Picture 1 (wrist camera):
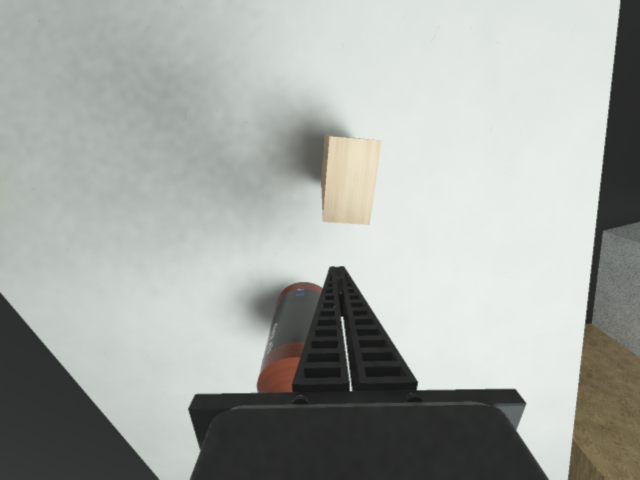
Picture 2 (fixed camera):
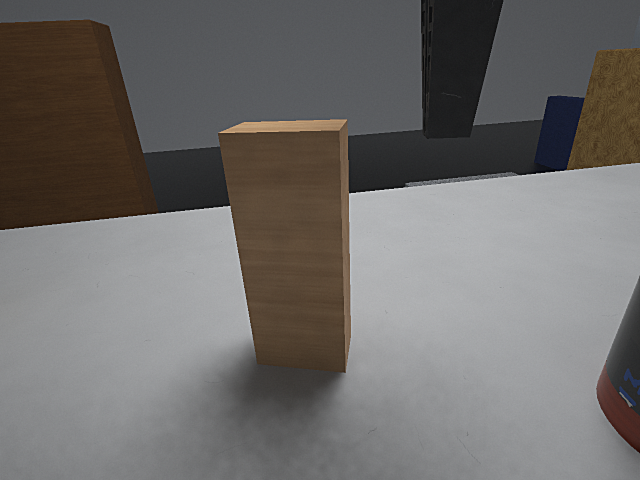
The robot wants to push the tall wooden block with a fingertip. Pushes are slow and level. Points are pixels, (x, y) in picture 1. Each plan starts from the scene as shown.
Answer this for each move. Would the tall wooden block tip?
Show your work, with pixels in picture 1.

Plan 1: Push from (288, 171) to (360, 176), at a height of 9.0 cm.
Center of mass: (342, 170)
The push is 9.0 cm up, and the edge of the base is 1.4 cm past the center of mass.
Tipping takes table friction over about 0.2, and most tables have more.
Answer: Yes

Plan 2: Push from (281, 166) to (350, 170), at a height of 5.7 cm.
Center of mass: (342, 170)
The push is 5.7 cm up, and the edge of the base is 1.4 cm past the center of mass.
Tipping takes table friction over about 0.2, and most tables have more.
Answer: Yes
